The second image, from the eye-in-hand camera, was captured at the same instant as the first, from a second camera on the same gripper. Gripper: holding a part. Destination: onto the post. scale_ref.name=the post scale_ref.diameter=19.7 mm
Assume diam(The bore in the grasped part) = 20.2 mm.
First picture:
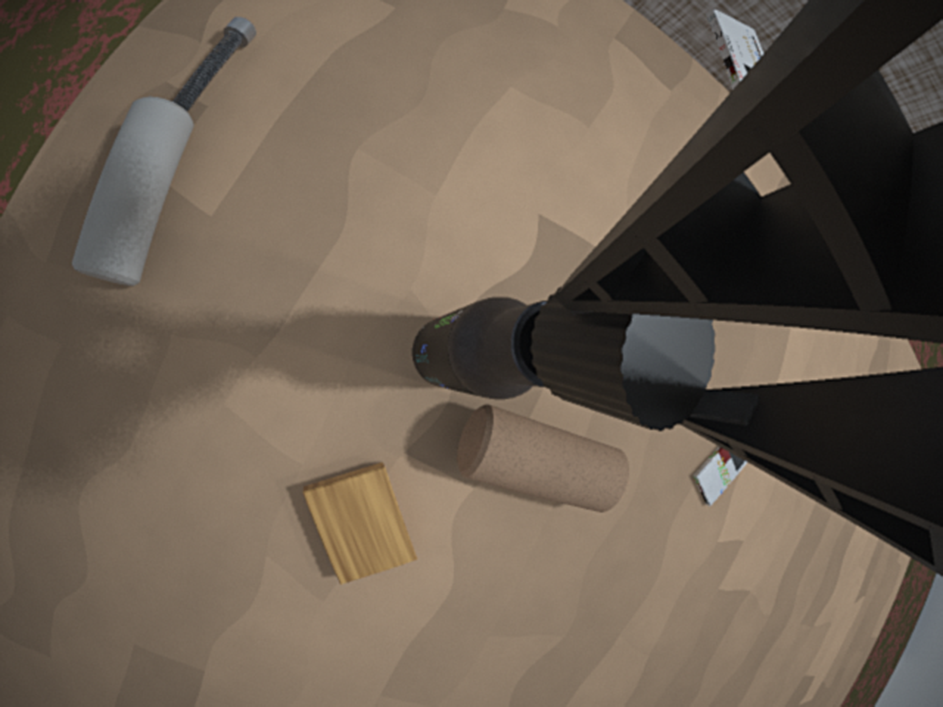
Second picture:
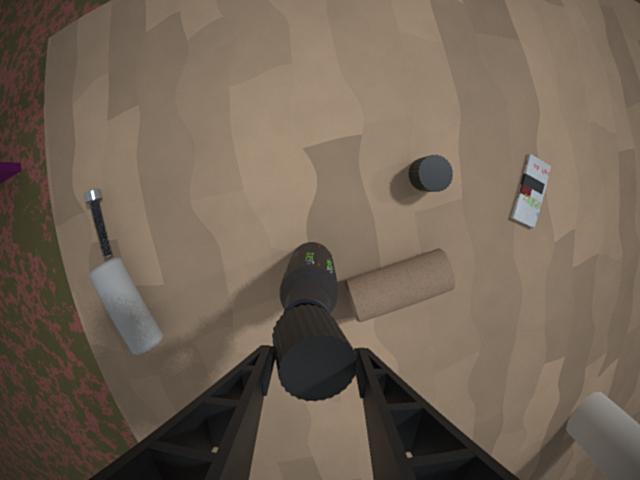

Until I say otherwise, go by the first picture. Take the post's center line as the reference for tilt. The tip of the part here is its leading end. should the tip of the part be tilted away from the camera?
yes

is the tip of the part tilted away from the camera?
no

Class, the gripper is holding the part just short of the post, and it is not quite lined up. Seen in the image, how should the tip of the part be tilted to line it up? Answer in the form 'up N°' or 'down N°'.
down 9°

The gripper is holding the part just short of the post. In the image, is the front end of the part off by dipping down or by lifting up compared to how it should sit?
up
